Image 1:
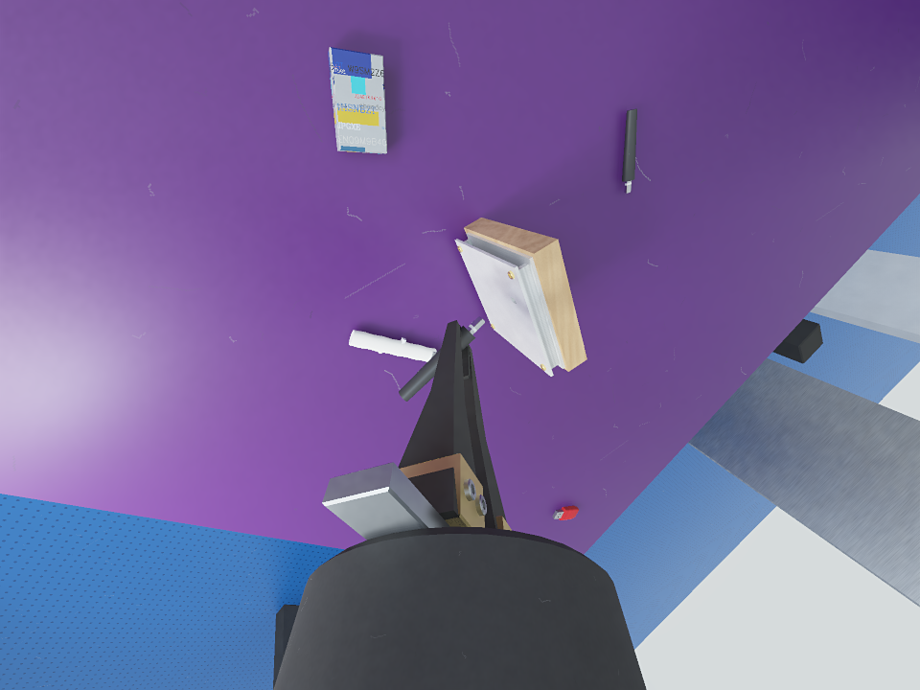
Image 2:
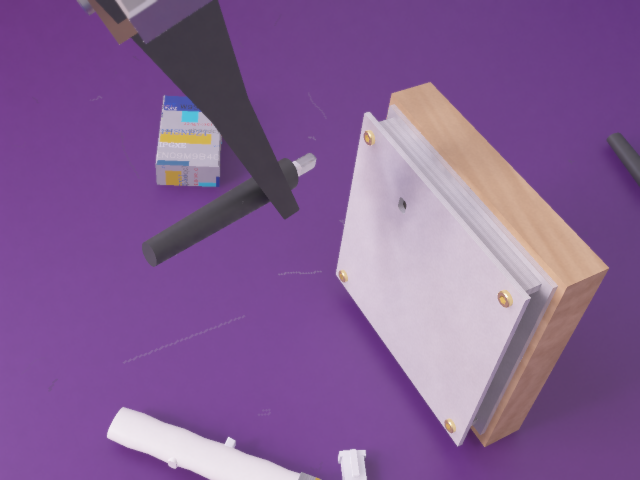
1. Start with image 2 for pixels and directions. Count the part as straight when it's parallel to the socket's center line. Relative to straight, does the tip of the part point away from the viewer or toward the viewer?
away

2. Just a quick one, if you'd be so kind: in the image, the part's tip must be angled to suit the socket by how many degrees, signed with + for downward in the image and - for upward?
+11°

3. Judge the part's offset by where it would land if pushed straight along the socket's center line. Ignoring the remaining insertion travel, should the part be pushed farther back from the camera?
Yes.

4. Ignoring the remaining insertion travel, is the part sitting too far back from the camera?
No.

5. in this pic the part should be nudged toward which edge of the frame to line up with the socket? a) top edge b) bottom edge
b
